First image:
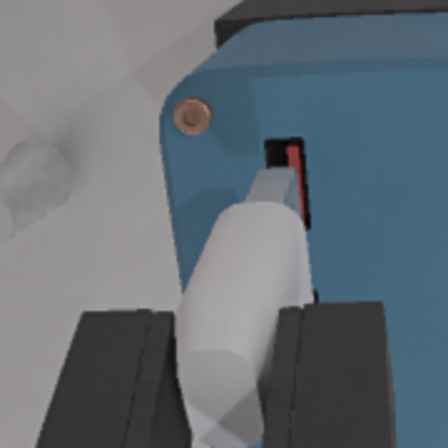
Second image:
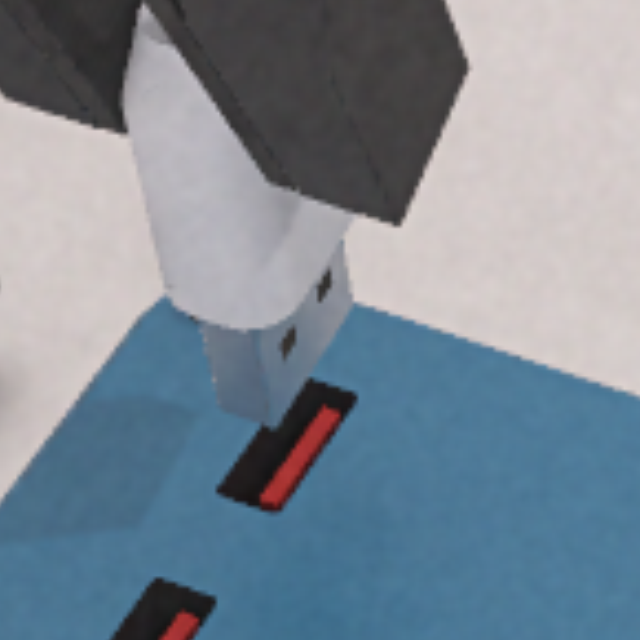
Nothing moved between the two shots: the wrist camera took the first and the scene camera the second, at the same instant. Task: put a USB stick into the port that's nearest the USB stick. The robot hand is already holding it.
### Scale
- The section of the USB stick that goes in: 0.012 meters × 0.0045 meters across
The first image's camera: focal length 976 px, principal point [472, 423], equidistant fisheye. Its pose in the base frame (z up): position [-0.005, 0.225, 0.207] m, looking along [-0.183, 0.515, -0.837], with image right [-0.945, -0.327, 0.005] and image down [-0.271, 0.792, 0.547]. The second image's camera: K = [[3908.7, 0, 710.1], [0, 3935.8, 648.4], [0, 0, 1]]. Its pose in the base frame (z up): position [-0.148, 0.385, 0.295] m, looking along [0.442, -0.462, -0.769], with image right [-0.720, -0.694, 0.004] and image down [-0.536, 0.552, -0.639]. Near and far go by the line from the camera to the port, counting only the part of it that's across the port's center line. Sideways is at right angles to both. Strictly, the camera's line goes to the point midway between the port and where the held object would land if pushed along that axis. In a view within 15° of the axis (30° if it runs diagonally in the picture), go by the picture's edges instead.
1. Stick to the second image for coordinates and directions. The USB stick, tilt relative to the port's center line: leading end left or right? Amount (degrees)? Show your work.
Leading end at [287, 357]
10 mm back along its center line: [268, 262]
If it were straight, that would be at [275, 252]
The difference has a component of 7.7 px left
At about 15.07 px/mm, that's 7.7 / 15.07 = 0.5 mm
Its rear end leans asin(0.5 / 10) = 3° that way, so its leading end points right
Answer: 3° right

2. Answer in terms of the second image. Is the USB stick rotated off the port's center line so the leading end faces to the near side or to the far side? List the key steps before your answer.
Leading end at [287, 357]
10 mm back along its center line: [268, 262]
If it were straight, that would be at [275, 252]
The difference has a component of 9.1 px to the near side
At about 10.61 px/mm, that's 9.1 / 10.61 = 0.9 mm
Its rear end leans asin(0.9 / 10) = 5° that way, so its leading end points to the far side
Answer: far side
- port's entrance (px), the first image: [288, 185]
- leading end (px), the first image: [282, 213]
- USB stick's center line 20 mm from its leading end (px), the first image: [252, 303]
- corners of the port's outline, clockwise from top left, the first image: [263, 138], [304, 136], [312, 230], [273, 232]
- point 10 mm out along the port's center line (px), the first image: [273, 213]
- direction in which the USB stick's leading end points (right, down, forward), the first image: [-0.01, -0.63, 0.78]
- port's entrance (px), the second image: [288, 443]
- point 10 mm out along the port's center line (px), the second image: [276, 344]
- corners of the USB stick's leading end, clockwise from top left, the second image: [298, 284], [355, 304], [275, 431], [217, 411]
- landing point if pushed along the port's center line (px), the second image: [297, 450]
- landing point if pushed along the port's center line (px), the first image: [295, 187]

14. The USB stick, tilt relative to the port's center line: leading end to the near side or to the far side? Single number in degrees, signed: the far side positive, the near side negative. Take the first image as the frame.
-5

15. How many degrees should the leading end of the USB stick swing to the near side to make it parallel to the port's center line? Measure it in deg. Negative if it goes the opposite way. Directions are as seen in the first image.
-5
